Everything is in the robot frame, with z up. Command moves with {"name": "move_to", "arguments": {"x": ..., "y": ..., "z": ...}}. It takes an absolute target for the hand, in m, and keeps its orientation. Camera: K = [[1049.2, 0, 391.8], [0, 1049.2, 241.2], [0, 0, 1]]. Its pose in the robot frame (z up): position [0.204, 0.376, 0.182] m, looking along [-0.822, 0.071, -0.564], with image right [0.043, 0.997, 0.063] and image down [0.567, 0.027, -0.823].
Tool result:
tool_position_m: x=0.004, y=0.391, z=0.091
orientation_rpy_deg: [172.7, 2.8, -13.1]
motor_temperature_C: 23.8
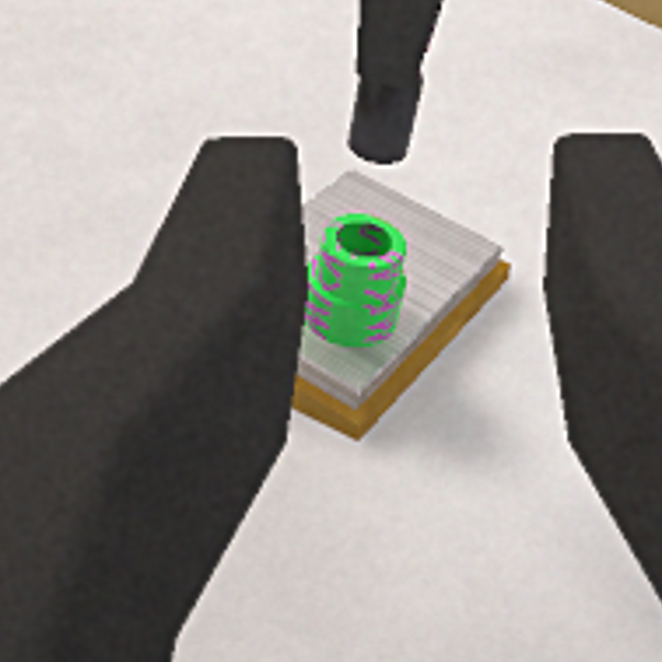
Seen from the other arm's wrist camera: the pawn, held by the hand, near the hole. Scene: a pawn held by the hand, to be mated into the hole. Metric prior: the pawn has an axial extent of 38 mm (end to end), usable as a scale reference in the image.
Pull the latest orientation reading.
[172.7, 2.8, -13.1]
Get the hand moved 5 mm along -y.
{"name": "move_to", "arguments": {"x": 0.004, "y": 0.386, "z": 0.091}}
